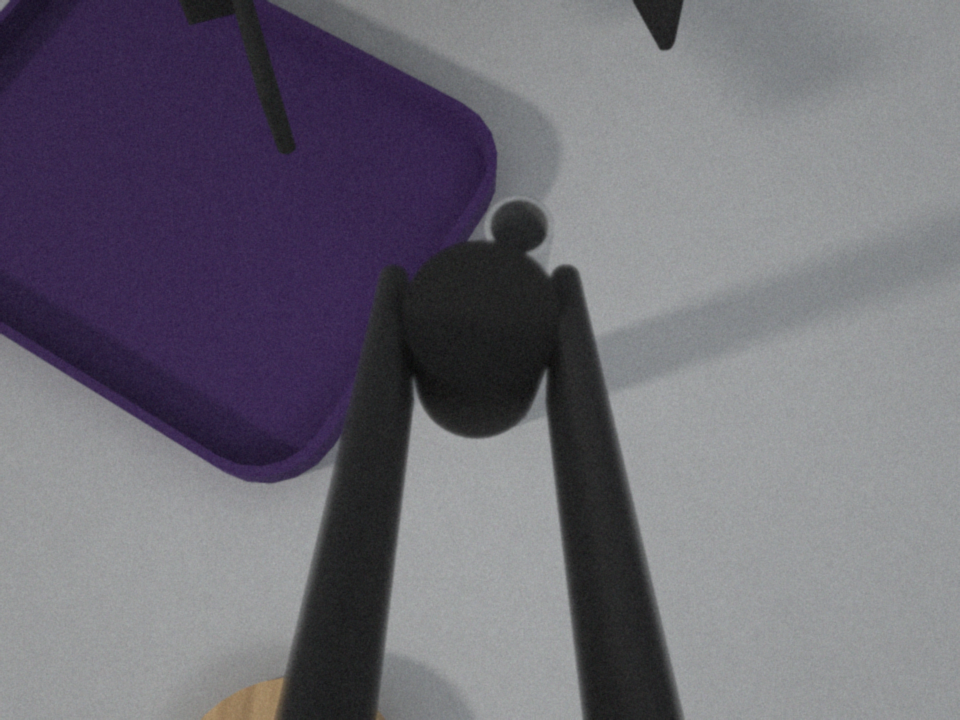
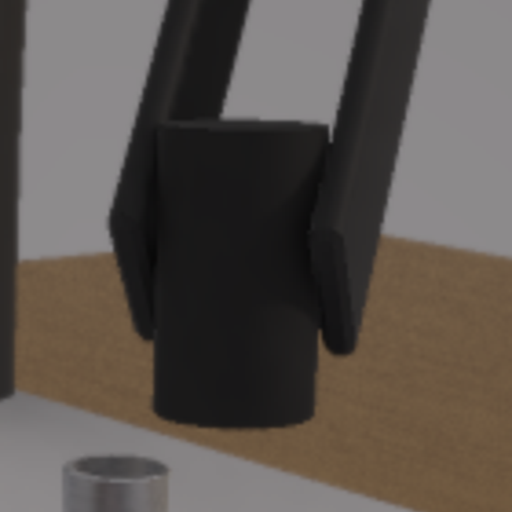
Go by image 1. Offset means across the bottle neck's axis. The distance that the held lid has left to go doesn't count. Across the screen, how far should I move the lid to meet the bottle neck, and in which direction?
4.7 mm to the right
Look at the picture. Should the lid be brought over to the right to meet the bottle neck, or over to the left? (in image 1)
right
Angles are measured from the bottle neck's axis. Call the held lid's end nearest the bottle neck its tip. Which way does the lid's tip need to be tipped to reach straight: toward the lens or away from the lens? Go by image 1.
Toward the lens, by 2°.
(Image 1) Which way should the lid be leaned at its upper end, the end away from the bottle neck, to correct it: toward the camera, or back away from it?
Back away from it
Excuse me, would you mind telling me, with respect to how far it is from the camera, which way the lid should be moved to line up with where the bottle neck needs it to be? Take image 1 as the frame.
Farther from the camera
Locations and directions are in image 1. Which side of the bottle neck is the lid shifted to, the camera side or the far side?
The camera side, 23.0 mm.
